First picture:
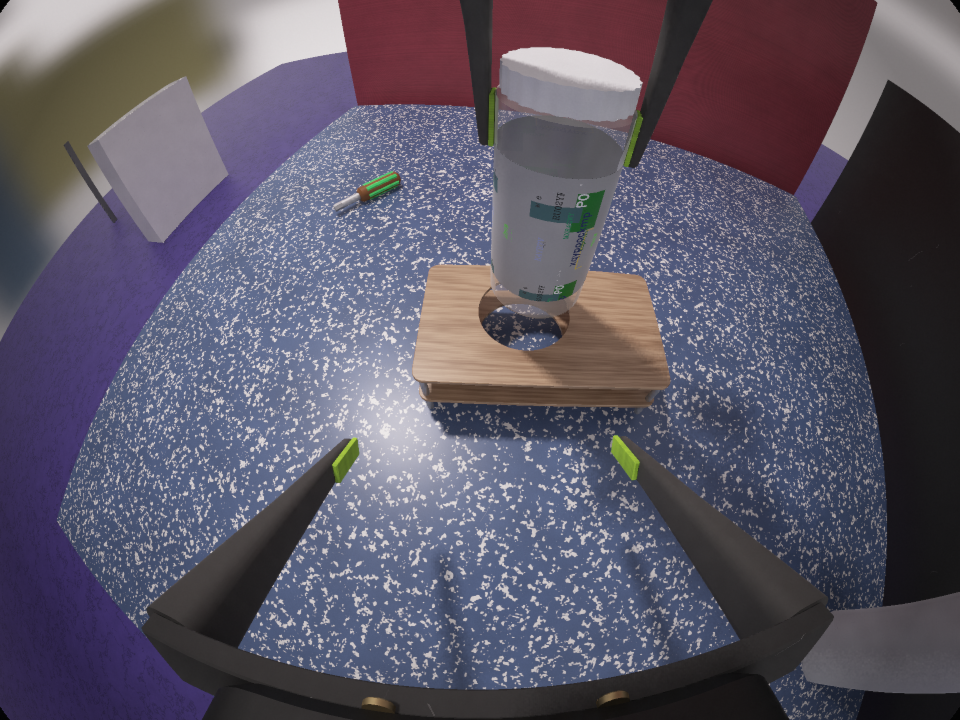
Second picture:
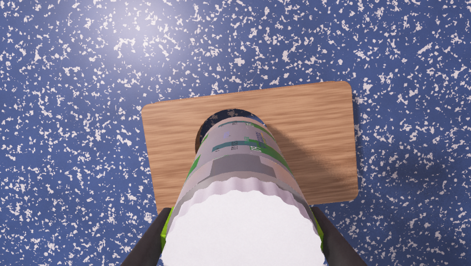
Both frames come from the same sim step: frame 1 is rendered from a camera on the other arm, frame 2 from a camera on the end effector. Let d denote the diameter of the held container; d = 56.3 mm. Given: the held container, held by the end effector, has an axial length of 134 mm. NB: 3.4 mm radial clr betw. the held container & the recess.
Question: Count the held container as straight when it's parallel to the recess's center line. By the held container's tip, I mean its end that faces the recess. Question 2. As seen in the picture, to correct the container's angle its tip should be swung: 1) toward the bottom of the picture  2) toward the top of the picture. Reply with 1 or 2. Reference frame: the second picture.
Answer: 1
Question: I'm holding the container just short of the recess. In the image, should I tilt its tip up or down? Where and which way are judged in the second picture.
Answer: Down
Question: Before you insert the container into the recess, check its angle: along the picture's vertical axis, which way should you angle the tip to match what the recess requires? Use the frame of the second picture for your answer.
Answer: Down
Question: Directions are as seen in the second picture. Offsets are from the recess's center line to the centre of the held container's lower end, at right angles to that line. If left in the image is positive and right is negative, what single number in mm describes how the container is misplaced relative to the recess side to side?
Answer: -4 mm
